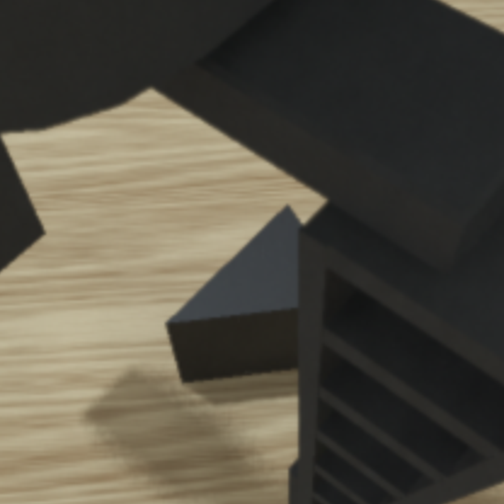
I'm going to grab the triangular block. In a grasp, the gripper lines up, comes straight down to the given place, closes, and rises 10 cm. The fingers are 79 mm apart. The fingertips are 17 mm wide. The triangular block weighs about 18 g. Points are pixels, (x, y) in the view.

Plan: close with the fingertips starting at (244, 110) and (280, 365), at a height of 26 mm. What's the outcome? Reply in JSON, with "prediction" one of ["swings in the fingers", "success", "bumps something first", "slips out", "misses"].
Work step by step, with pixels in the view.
Way in: clear.
The fingers overlap it by 5 mm from their tips.
Width at the pads: 29 mm
Once gripped, the pads press on it head-on.
Weight: about 18 g
Center of mass: (271, 308), 3 mm horizontally from the middle of where it's gripped
The pads can hold that.
Answer: {"prediction": "success"}
